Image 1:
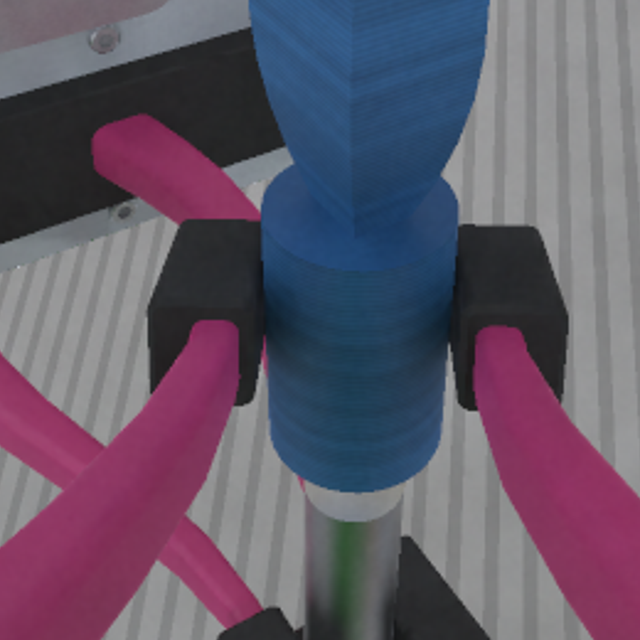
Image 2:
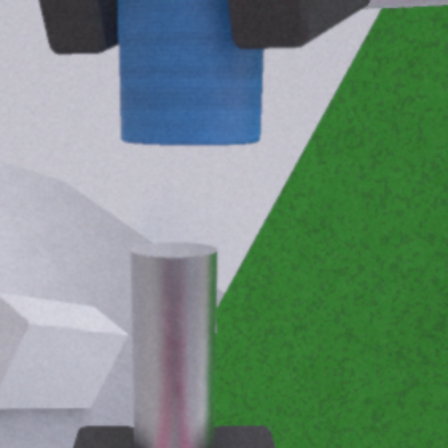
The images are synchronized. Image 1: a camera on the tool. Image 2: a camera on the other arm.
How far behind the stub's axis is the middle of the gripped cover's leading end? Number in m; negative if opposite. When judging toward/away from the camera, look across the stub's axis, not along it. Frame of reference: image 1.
-0.003
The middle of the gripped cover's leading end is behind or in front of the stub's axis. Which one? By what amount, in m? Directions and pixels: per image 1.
in front, 0.003 m
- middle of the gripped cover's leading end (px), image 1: (355, 425)
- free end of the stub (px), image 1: (354, 480)
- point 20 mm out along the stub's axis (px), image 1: (360, 323)
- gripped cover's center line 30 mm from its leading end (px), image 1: (361, 136)
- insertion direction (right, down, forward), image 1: [-0.02, 0.81, 0.59]
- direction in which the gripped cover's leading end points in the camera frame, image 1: [-0.01, 0.82, 0.58]
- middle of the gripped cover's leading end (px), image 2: (190, 141)
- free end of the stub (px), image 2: (174, 249)
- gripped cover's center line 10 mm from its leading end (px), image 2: (191, 37)
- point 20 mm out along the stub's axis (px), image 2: (174, 44)
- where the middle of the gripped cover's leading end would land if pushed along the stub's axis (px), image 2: (189, 245)
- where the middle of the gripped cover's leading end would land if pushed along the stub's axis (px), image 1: (352, 506)
